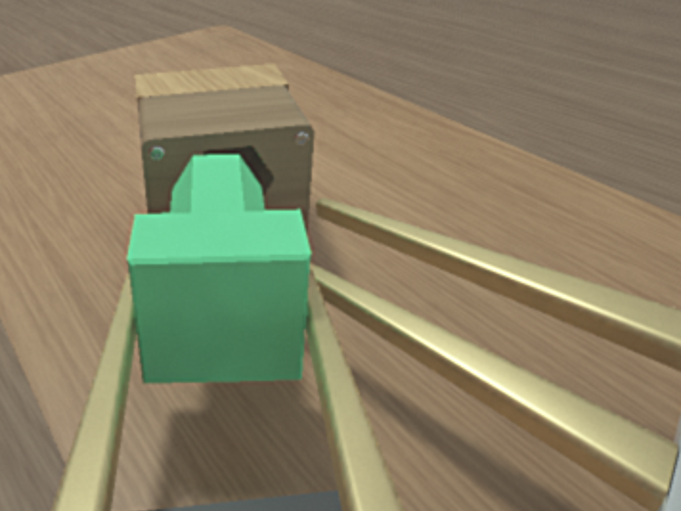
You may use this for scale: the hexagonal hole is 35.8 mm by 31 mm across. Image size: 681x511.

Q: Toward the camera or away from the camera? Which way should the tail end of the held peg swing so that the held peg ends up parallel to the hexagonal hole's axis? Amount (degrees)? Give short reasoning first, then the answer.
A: If it were straight, the held peg would be seen about 35° from end-on
It's seen about 33° from end-on
Its tail end leans 35 - 33 = 2° toward the camera, so its tip points away from the camera
Answer: Away, 2 degrees

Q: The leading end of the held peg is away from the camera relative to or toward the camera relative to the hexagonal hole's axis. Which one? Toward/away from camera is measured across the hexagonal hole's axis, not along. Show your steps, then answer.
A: Tip at (216,188), hexagonal hole at (229,183)
Gap along the axis ≈ 9.5 mm
Pushed straight in, it lands at (213,174)
Its miss has a component of 13.0 px toward the camera
Scale that way ≈ 2.14 px/mm
Offset = 13.0 / 2.14 = 6.1 mm
Answer: Toward

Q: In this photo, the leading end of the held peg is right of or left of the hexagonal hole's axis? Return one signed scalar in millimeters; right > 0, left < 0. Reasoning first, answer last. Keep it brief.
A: Tip at (216,188), hexagonal hole at (229,183)
Gap along the axis ≈ 9.5 mm
Pushed straight in, it lands at (213,174)
Its miss has a component of 13.5 px left
Scale that way ≈ 2.58 px/mm
Offset = 13.5 / 2.58 = 5.2 mm
Answer: -5.2

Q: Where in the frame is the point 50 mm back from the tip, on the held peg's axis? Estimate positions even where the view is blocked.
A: (219,283)

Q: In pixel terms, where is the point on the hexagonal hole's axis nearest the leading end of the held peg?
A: (234,197)

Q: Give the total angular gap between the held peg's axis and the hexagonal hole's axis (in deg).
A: 8 degrees
